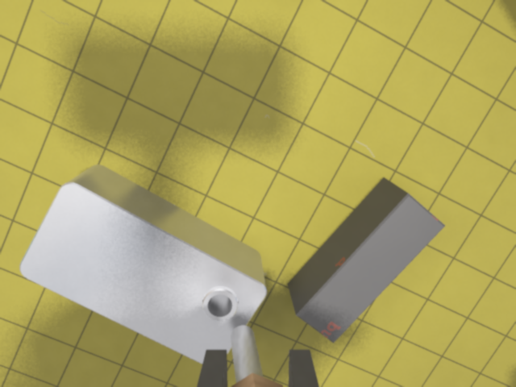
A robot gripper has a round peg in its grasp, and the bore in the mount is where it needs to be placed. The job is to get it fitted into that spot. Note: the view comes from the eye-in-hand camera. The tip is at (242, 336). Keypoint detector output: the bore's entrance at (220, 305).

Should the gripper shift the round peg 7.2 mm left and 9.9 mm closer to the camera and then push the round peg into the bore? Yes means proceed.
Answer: No. Swing the round peg's back end 4° left, pivoting on its tip. Then make that move, and guide it straight in.
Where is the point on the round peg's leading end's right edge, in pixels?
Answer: (253, 335)
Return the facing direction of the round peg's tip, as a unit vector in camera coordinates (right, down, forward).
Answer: [-0.12, -0.22, 0.97]
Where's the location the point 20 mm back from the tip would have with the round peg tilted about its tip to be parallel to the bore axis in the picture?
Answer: (243, 375)
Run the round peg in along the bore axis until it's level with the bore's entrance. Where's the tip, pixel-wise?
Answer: (242, 333)
